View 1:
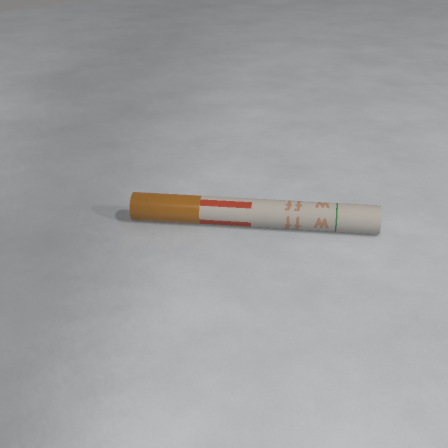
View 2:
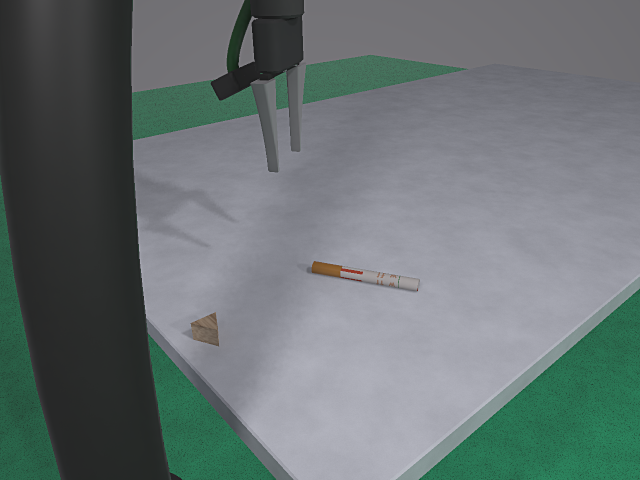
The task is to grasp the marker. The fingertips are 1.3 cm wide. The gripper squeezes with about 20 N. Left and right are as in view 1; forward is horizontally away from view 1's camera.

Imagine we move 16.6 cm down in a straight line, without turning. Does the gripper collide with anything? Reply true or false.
true
